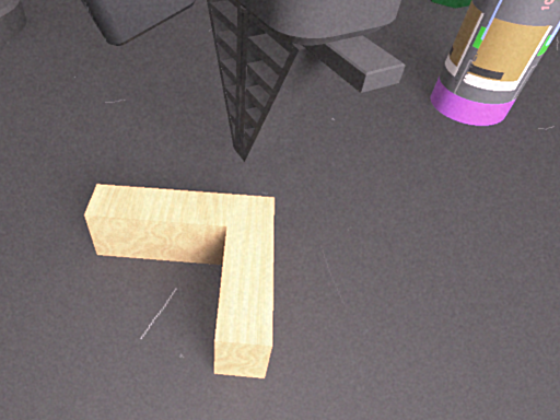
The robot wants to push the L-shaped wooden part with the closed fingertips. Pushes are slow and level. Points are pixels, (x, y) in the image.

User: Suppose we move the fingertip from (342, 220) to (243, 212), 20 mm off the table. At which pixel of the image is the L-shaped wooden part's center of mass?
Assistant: (205, 253)

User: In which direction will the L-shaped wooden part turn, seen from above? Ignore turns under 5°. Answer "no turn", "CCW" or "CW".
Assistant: CCW
